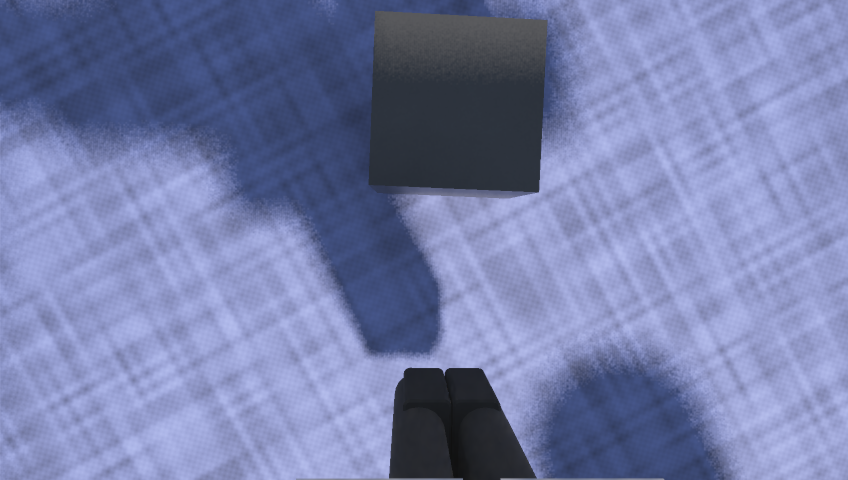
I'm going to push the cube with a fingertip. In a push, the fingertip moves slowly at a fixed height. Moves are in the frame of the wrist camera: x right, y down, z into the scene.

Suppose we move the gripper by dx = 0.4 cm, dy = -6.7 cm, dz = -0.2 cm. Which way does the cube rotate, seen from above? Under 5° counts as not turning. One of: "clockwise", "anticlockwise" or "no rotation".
no rotation

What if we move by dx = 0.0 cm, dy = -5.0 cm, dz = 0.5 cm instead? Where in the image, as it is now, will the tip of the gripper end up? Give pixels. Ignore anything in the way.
[442, 224]
